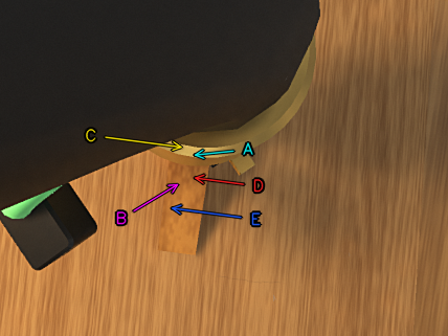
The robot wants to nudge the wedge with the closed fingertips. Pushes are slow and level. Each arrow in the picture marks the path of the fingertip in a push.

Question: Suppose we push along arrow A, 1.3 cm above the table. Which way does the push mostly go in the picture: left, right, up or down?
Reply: left

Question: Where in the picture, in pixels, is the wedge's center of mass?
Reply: [186, 177]

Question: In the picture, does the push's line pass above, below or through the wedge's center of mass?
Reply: Above it

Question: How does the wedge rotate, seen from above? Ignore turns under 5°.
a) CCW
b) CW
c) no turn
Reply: a
